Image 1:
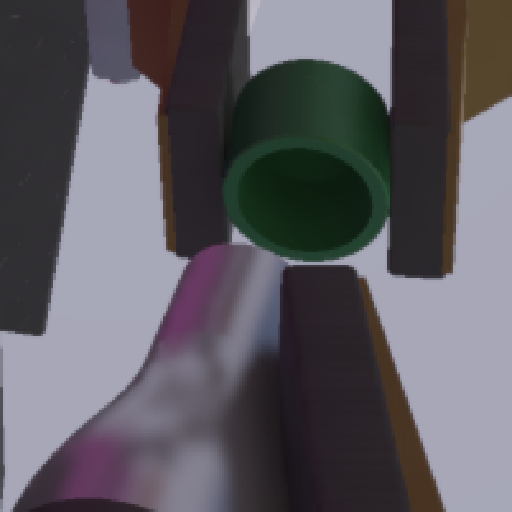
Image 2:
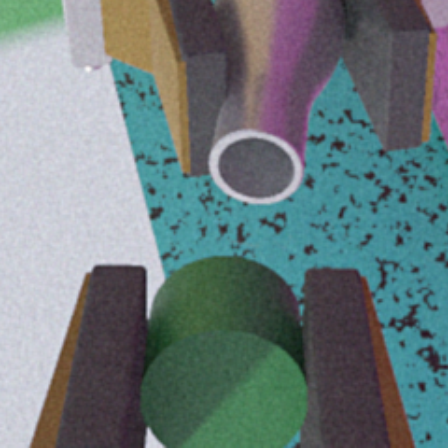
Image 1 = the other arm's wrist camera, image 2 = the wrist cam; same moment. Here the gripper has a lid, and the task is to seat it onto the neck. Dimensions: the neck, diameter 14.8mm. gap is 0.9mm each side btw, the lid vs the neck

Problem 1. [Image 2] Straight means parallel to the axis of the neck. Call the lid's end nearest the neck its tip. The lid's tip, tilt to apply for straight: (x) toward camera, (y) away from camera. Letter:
x
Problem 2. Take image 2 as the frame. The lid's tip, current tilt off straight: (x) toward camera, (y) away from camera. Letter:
y
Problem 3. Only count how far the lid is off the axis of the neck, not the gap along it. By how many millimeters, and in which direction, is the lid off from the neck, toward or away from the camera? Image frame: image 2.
4.2 mm away from the camera
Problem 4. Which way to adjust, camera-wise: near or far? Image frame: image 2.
Near.
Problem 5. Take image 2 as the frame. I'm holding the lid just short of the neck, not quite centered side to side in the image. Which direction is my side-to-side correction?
Rightward.
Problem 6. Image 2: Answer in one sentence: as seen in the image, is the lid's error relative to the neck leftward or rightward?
Its error is leftward.
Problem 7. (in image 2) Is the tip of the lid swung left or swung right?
It's swung left.
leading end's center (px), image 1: (304, 201)
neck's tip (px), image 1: (246, 302)
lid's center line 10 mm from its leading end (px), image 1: (309, 146)
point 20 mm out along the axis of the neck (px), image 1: (283, 196)
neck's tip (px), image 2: (256, 168)
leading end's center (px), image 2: (225, 319)
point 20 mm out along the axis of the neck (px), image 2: (241, 265)
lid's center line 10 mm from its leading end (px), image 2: (224, 372)
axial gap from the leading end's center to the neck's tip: 25.8 mm
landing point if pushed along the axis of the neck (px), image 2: (246, 188)
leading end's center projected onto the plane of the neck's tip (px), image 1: (259, 337)
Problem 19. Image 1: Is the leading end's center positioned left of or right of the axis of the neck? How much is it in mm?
right, 2.5 mm
